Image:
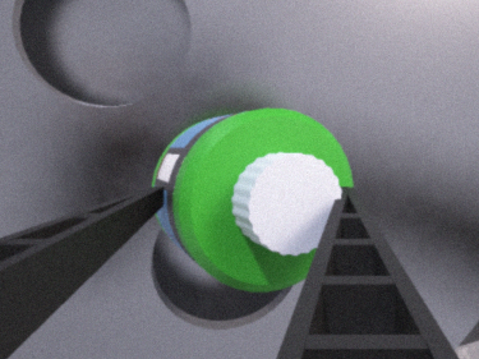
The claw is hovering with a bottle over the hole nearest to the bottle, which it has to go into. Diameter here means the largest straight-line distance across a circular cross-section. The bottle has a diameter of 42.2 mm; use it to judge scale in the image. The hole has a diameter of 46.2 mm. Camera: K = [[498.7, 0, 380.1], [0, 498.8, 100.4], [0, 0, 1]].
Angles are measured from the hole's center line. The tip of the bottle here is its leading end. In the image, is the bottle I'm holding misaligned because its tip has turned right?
No

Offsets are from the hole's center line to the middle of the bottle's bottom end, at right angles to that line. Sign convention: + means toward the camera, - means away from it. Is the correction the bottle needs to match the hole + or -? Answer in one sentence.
The correction is -.

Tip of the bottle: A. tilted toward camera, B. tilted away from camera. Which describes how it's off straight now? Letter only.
B

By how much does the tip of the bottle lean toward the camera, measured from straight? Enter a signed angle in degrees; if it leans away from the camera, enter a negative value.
-6°
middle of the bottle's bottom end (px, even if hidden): (225, 185)
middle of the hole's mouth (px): (230, 257)
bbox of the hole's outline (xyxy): [151, 186, 302, 329]
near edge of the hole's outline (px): (221, 187)
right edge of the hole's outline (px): (302, 242)
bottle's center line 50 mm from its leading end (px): (286, 201)
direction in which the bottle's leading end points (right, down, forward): [-0.53, 0.08, 0.84]
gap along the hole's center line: 5.1 mm
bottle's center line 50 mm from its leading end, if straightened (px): (232, 234)
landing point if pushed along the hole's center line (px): (225, 182)
